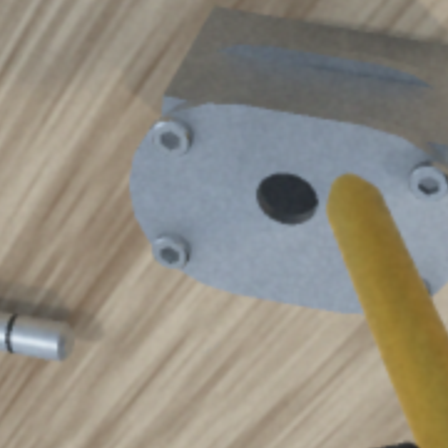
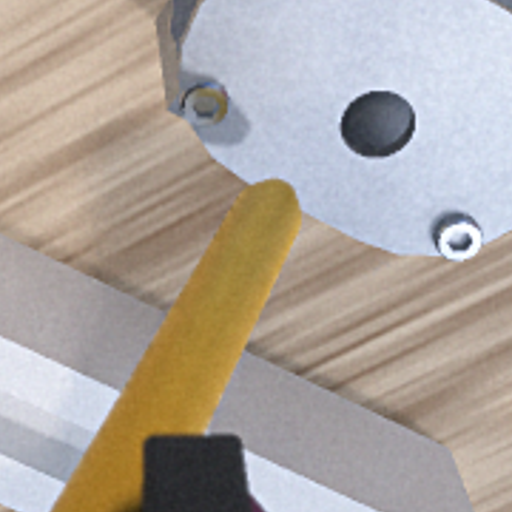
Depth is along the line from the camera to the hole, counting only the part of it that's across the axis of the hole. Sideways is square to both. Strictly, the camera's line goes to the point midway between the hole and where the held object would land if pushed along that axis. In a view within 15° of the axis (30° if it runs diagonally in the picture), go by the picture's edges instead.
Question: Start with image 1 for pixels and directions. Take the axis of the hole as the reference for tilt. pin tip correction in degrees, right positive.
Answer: 18
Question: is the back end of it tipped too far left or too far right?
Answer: right
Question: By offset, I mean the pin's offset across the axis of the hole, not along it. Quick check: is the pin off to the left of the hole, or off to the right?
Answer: It's off to the right.
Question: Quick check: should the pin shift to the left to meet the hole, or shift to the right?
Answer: It should shift to the left.
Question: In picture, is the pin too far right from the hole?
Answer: Yes
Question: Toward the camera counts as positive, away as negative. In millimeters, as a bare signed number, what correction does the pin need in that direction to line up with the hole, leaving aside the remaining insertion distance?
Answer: -10
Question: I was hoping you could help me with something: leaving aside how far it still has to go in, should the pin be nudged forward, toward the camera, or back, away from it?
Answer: back
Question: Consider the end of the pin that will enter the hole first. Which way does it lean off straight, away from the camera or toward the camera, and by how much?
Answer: Away from the camera, 10°
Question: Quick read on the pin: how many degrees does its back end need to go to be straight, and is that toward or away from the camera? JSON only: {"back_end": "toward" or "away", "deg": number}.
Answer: {"back_end": "away", "deg": 10}
